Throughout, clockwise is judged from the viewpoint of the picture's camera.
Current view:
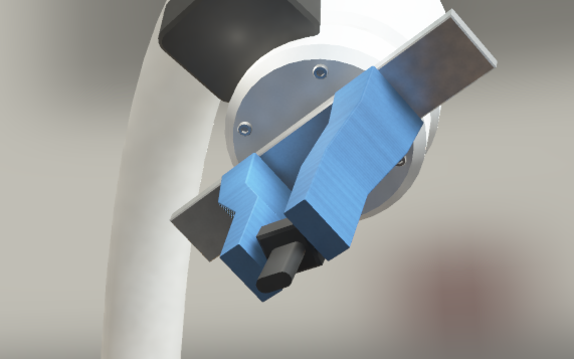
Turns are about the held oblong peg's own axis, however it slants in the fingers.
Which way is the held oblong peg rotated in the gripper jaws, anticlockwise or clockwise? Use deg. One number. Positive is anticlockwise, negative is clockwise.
-16
